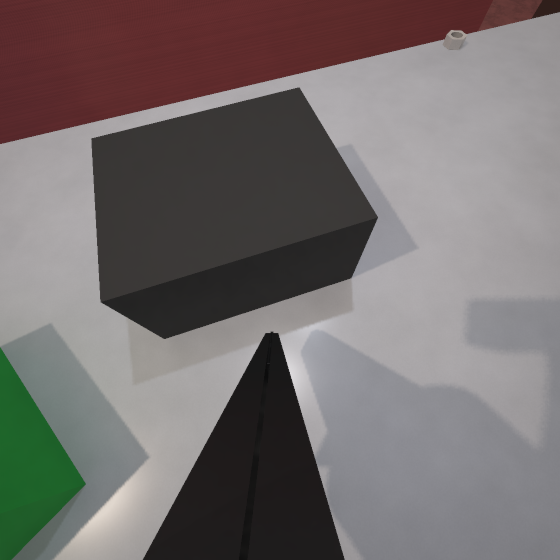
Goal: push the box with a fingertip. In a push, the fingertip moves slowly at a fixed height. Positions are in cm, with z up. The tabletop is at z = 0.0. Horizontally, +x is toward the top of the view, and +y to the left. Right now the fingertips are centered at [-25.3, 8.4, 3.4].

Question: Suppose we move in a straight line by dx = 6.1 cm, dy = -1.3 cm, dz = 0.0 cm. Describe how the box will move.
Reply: It slides, and turns counterclockwise by about 15° (seen from above).

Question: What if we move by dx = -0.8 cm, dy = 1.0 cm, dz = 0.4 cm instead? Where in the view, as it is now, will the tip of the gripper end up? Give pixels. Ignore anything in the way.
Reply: [253, 359]

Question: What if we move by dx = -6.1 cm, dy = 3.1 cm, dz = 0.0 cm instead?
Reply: [203, 478]

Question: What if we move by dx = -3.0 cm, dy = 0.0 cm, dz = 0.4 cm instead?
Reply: [271, 404]

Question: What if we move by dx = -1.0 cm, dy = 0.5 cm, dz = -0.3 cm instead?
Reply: [264, 363]

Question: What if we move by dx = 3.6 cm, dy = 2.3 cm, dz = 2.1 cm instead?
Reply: [228, 268]

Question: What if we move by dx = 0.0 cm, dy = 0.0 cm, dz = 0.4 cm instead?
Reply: [272, 342]
